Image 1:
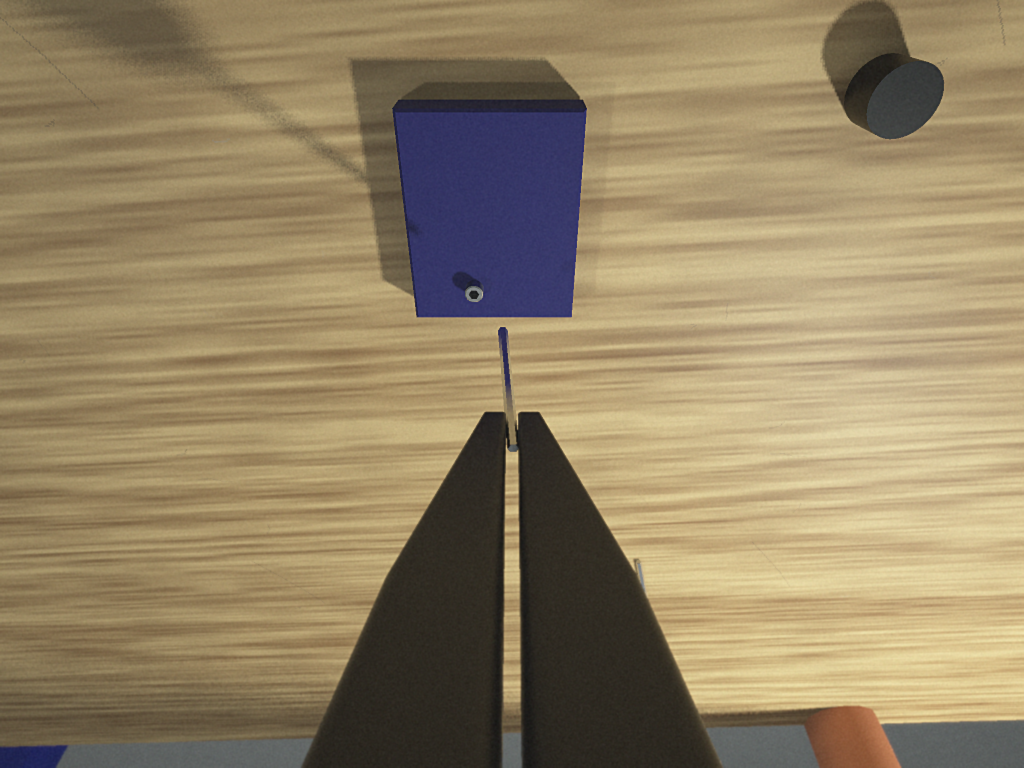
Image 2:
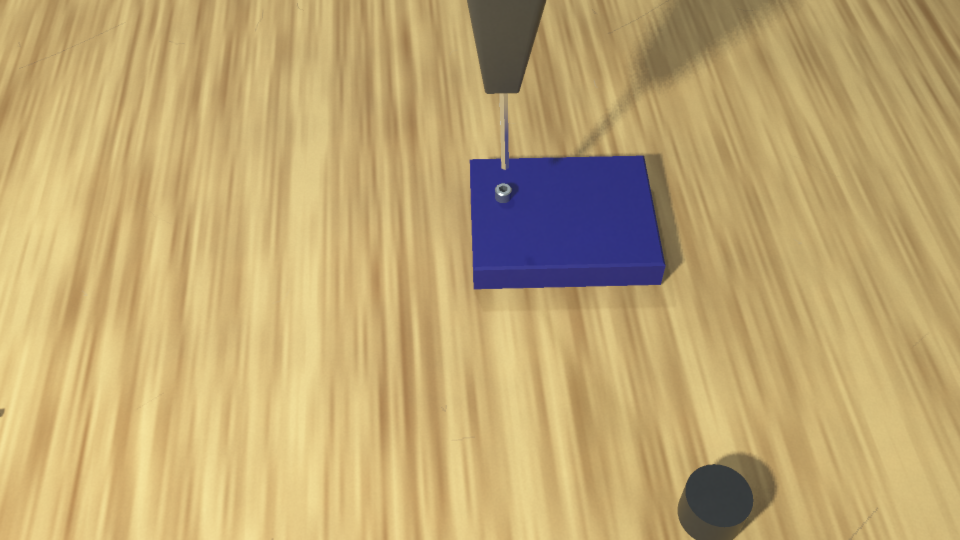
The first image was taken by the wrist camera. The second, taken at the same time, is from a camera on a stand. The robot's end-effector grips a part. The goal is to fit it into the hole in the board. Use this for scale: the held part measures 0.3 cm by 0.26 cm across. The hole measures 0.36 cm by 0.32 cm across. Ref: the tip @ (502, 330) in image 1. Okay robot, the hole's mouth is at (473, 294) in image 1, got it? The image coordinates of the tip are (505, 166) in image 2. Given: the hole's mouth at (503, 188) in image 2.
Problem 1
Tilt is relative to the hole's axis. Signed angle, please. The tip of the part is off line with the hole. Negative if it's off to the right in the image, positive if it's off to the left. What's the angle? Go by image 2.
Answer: -2°
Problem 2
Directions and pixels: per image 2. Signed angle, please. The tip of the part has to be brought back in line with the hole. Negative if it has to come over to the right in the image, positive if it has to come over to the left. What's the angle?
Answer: 2°
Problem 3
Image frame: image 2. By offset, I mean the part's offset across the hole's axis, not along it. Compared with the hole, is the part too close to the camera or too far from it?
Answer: Too close
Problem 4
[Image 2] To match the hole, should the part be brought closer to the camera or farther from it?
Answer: Farther
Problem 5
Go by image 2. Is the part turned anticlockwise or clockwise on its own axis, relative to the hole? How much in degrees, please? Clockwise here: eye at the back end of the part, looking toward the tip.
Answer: Unclear from this view: probably between 8° clockwise and 22° anticlockwise. I'd look again from closer, or from another side.
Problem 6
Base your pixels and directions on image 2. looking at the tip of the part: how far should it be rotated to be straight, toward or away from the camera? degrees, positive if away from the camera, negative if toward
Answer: -4°
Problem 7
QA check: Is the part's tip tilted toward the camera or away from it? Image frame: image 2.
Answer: The tip is tilted 4° away from the camera.
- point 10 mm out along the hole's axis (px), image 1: (472, 309)
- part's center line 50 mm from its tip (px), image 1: (513, 447)
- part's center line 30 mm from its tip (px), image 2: (503, 106)
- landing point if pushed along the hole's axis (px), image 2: (503, 208)
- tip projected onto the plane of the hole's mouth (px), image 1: (503, 295)
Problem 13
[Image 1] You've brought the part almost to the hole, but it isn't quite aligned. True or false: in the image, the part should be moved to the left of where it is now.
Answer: True
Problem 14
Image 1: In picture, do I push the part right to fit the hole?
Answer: No
